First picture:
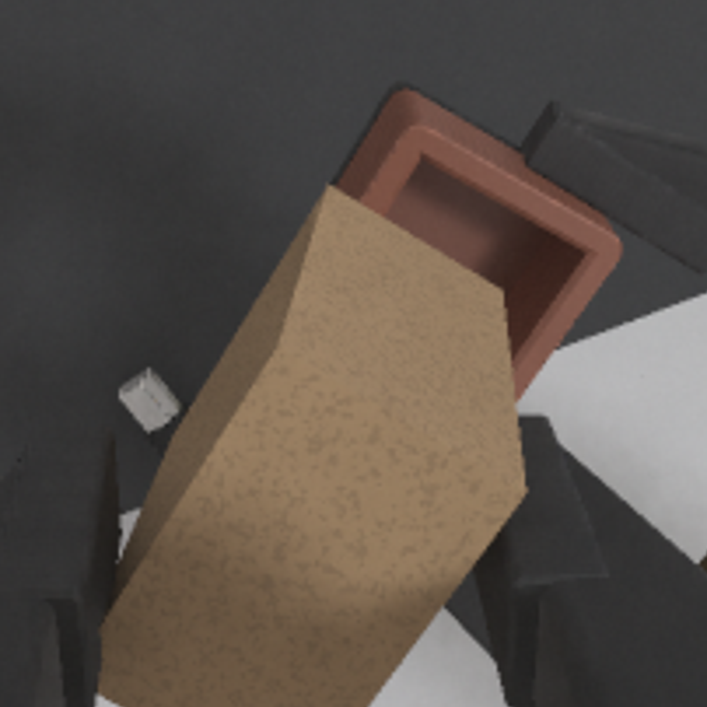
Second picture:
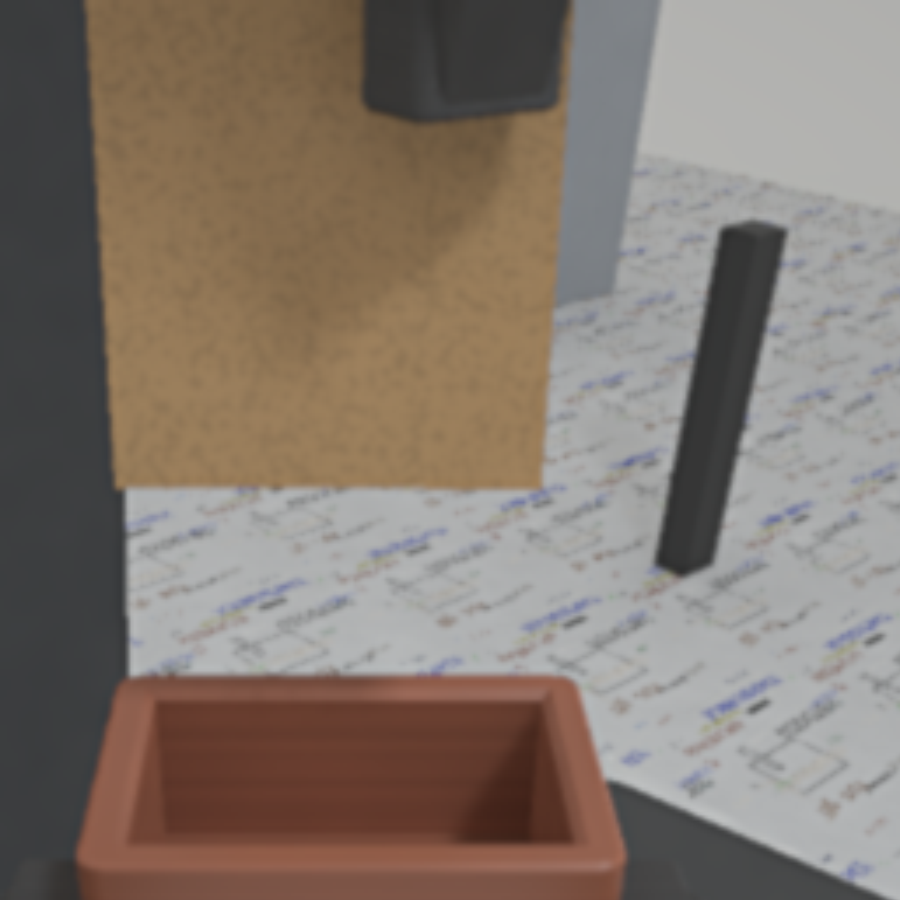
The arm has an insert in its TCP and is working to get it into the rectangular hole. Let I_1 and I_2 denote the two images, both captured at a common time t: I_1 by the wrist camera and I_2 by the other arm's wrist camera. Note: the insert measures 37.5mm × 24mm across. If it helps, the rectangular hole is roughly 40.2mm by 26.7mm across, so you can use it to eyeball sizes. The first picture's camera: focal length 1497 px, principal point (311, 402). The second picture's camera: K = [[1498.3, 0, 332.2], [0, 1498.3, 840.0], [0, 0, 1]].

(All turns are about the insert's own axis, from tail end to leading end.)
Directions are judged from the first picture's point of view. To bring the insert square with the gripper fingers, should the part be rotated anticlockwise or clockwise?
Anticlockwise
